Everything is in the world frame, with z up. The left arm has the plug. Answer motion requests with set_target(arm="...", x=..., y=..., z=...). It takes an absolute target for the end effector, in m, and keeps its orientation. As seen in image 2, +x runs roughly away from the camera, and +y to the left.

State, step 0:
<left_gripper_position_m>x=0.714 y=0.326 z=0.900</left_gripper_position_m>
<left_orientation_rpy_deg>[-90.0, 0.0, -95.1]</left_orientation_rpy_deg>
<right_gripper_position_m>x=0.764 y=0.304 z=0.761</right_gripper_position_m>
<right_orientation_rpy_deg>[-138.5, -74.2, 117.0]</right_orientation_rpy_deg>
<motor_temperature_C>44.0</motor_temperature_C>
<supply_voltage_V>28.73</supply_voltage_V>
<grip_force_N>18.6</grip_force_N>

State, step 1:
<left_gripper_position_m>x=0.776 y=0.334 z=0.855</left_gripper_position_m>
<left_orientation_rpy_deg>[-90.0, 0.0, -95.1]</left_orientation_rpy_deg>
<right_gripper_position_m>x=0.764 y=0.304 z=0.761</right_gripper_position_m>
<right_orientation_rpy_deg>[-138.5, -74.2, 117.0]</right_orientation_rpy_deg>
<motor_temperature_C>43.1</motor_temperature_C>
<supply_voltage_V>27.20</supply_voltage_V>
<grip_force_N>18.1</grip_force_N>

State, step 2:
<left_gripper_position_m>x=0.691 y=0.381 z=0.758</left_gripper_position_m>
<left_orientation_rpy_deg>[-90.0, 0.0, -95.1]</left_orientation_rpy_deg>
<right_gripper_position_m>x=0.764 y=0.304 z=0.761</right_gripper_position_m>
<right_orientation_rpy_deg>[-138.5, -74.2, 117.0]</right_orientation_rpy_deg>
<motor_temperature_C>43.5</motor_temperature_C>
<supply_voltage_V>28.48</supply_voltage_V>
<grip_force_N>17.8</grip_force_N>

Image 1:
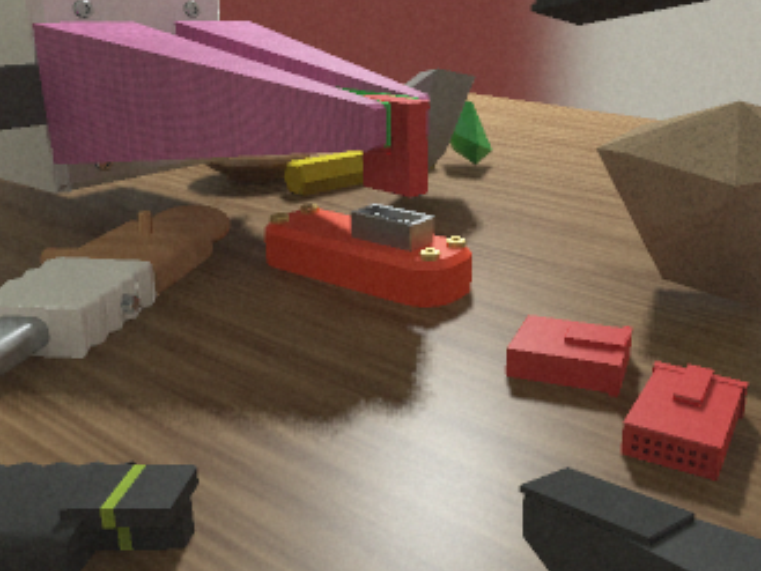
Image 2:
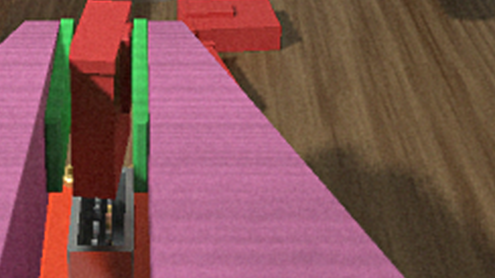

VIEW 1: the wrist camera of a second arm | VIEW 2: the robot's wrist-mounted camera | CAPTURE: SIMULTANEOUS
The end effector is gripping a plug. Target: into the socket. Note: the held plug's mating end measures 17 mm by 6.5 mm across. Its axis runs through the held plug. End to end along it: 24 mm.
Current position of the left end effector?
x=0.691 y=0.381 z=0.758
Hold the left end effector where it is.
set_target(arm="left", x=0.691, y=0.381, z=0.758)
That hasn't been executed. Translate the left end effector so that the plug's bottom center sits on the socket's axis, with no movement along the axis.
set_target(arm="left", x=0.690, y=0.381, z=0.758)
